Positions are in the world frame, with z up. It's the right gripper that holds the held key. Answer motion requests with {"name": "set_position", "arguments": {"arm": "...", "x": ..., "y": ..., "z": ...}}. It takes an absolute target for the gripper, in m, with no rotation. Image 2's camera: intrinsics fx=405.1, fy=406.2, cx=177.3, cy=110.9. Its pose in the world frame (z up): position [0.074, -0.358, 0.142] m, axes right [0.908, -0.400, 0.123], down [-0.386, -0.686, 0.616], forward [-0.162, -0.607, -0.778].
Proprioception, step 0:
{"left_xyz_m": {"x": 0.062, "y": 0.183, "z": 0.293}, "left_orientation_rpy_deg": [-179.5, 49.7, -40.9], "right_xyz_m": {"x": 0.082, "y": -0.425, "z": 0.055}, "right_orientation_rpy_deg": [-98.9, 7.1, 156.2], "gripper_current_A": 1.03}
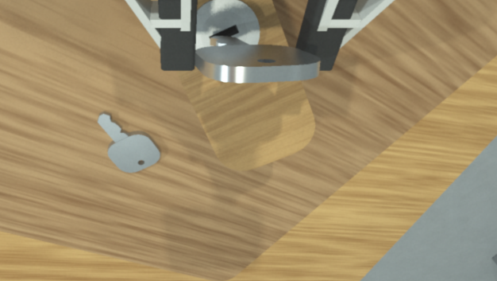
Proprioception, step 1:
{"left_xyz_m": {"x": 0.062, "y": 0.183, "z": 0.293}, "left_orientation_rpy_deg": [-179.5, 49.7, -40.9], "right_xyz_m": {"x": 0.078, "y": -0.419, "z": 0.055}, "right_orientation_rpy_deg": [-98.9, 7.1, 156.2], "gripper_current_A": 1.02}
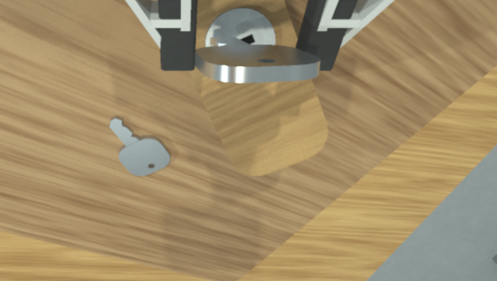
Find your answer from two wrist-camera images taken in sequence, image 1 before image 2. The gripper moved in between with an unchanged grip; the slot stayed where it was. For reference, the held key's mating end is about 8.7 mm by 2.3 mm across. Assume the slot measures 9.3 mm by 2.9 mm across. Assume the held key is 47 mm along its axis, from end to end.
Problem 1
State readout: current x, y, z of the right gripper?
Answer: {"x": 0.078, "y": -0.419, "z": 0.055}

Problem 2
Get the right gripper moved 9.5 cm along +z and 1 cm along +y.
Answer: {"name": "set_position", "arguments": {"arm": "right", "x": 0.078, "y": -0.409, "z": 0.150}}
